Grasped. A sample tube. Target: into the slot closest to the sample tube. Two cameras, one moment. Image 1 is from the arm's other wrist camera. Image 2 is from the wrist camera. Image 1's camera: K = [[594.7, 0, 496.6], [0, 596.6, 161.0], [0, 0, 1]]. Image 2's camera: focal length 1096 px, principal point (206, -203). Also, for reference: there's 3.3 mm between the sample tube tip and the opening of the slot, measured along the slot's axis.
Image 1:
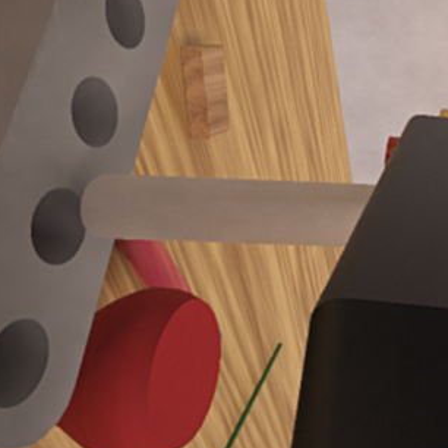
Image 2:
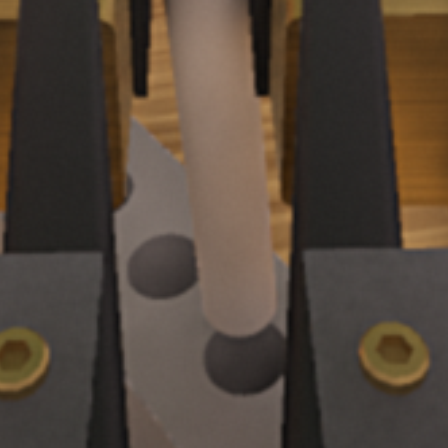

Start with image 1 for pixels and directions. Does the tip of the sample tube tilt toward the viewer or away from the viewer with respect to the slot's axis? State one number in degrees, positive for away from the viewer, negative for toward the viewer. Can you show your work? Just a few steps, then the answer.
Tip at (99, 205)
30 mm back along its center line: (277, 212)
If it were straight, that would be at (276, 205)
The difference has a component of 1.6 px away from the viewer
At about 2.08 px/mm, that's 1.6 / 2.08 = 0.8 mm
Its rear end leans asin(0.8 / 30) = 2° that way, so its tip points toward the viewer
So: -2
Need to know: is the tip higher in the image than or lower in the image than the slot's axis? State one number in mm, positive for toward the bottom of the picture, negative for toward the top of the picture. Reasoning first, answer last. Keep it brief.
Tip at (99, 205), slot at (60, 226)
Gap along the axis ≈ 3.3 mm
Pushed straight in, it lands at (80, 205)
Its miss has a component of 20.6 px toward the top of the picture
Scale that way ≈ 6.07 px/mm
Offset = 20.6 / 6.07 = 3.4 mm
So: -3.4
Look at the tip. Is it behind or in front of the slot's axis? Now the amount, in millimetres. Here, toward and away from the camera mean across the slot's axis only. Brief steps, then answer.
Image 1: tip at (99, 205), slot at (60, 226)
Image 2: tip at (240, 306), slot at (246, 355)
Let g be the gap along the axis, d the offset away from image 1's camera, and s the offset downward in image 1
s ≈ -3.4 mm
In image 1 it looks 5.2 mm out along the axis: 0.81 g + 0.58 d + 0.01 s = 5.2
In image 2 it looks 0.4 mm across the axis (right is positive): 0.66 d + 0.75 s = 0.4
Solving: g = 3.3 mm, d = 4.5 mm
So: Behind, 4.5 mm
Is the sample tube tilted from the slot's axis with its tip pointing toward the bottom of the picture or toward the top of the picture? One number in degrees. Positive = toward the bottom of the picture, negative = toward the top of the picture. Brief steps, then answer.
Tip at (99, 205)
30 mm back along its center line: (277, 212)
If it were straight, that would be at (276, 205)
The difference has a component of 6.7 px toward the bottom of the picture
At about 5.87 px/mm, that's 6.7 / 5.87 = 1.1 mm
Its rear end leans asin(1.1 / 30) = 2° that way, so its tip points toward the top of the picture
So: -2
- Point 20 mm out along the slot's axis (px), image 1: (184, 226)
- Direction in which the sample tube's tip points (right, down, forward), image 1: [-1.00, -0.04, -0.03]
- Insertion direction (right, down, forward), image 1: [-1.00, 0.00, -0.01]
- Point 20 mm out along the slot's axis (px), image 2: (229, 259)
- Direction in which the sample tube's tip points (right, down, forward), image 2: [0.09, 0.89, 0.45]
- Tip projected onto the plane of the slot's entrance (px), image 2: (242, 322)
